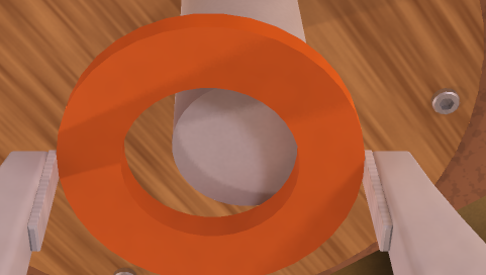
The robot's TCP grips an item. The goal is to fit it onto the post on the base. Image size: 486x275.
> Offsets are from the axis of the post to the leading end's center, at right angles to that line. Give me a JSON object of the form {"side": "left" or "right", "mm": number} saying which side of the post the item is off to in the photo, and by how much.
{"side": "left", "mm": 6.2}

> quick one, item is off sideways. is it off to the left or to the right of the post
to the left

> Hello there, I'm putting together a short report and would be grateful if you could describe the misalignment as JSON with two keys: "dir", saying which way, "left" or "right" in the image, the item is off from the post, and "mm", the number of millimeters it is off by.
{"dir": "left", "mm": 6.2}

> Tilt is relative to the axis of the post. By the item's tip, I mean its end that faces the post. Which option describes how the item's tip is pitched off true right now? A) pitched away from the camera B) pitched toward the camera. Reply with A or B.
A

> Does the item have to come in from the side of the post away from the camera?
No

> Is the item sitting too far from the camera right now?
No

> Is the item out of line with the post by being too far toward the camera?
Yes
